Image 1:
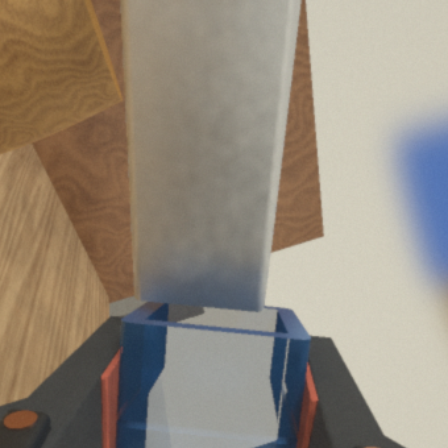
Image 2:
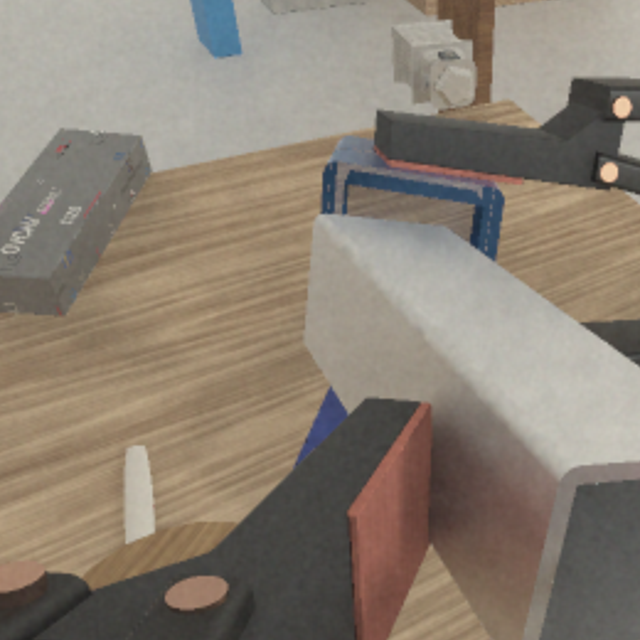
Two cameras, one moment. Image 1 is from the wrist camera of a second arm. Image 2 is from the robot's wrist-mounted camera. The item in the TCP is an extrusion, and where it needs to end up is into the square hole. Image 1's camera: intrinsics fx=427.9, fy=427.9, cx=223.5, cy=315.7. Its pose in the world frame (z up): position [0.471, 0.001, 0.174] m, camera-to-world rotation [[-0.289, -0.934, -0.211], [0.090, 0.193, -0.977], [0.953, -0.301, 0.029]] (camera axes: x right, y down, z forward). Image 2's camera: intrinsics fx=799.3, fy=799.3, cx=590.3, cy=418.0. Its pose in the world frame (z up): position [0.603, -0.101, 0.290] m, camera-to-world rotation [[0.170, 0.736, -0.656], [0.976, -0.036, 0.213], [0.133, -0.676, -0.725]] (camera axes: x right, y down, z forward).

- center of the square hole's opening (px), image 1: [220, 313]
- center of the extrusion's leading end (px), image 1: [206, 279]
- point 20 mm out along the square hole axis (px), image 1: [227, 230]
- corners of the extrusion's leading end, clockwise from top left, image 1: [161, 252], [265, 262], [264, 312], [132, 299]
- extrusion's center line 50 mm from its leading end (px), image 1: [216, 49]
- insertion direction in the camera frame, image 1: [-0.09, 0.98, 0.18]
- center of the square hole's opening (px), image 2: [408, 262]
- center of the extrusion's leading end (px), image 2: [378, 287]
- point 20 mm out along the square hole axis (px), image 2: [409, 286]
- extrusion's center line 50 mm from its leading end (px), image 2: [465, 379]
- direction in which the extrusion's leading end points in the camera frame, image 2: [-0.50, -0.44, 0.74]
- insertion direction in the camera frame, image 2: [-0.21, -0.43, 0.88]
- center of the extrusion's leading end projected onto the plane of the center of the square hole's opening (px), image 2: [379, 277]
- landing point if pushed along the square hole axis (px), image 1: [203, 307]
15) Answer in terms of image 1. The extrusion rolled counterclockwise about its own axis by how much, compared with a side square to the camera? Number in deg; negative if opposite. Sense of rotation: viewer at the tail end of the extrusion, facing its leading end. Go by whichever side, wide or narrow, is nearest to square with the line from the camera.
-7
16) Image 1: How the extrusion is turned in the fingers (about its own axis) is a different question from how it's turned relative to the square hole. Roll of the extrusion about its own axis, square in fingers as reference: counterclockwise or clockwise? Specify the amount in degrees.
clockwise, 11 degrees
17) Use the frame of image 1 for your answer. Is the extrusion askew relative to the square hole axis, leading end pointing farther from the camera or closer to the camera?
farther
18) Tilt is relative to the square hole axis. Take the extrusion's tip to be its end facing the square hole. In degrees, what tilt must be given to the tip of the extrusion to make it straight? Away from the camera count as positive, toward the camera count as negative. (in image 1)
-19°
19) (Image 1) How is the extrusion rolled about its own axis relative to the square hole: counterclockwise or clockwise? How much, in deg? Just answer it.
clockwise, 1 degree
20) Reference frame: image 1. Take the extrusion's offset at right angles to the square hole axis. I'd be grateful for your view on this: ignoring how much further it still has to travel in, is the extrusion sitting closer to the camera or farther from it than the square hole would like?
farther
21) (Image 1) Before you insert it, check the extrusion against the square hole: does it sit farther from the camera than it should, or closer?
Farther
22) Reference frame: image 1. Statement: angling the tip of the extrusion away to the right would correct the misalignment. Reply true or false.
false
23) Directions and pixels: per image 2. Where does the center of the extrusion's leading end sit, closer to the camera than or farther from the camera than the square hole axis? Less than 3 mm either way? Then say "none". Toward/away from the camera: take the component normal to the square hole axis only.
farther
